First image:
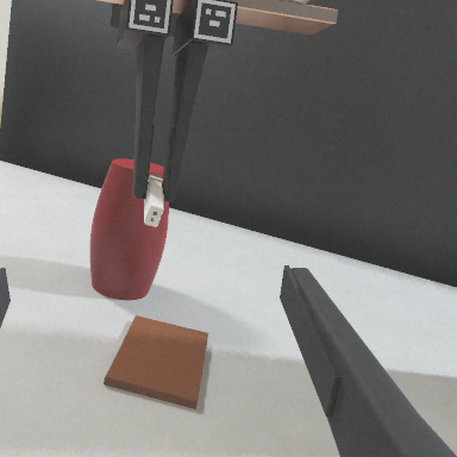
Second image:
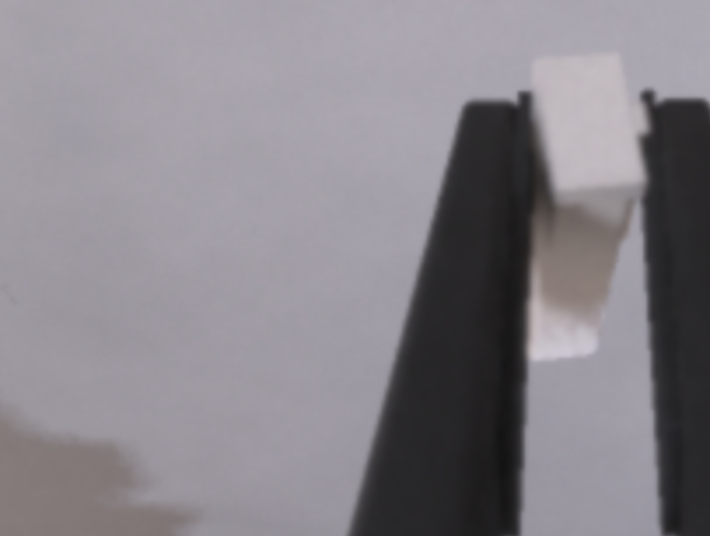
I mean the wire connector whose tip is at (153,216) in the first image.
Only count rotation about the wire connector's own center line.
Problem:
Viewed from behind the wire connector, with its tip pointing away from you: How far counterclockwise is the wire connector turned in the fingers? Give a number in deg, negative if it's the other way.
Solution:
9
